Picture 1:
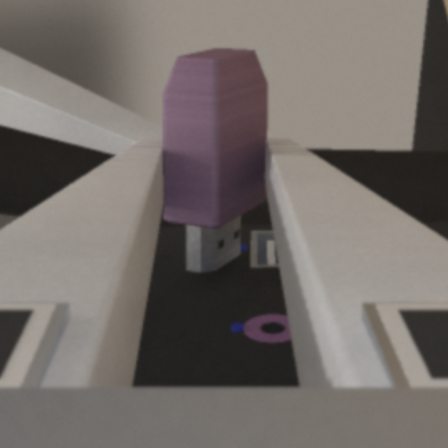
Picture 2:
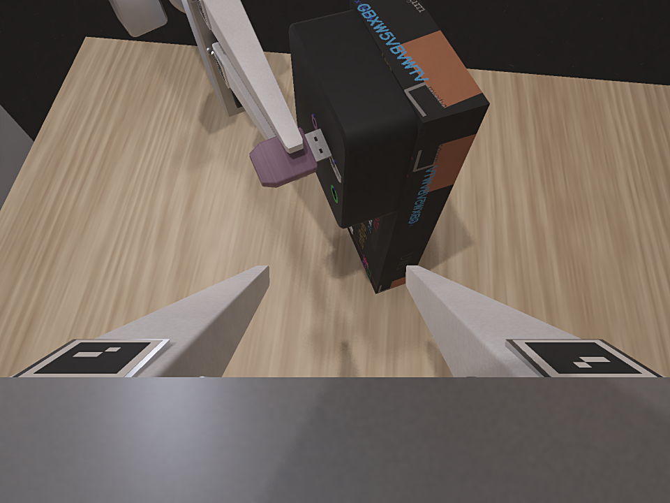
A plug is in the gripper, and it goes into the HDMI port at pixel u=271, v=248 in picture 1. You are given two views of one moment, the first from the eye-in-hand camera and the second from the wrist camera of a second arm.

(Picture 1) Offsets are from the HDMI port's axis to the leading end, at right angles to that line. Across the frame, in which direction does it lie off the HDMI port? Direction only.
left
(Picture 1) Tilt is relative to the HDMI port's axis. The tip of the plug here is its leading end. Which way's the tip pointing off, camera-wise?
Toward the camera.
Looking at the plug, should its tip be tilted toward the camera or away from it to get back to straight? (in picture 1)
away
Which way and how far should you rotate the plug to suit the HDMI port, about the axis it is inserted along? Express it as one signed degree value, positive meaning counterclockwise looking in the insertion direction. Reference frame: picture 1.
+24°
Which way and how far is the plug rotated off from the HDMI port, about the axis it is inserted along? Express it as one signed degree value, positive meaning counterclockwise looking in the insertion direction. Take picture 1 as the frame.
-24°
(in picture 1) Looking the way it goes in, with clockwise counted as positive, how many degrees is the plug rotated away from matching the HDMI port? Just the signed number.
+24
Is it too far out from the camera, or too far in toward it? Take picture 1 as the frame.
Too far in toward the camera, 8.7 mm.
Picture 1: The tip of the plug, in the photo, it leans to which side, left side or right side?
left
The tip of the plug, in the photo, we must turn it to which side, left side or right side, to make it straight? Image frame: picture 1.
right
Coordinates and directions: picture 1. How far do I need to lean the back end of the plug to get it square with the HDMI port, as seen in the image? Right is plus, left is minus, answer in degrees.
-2°
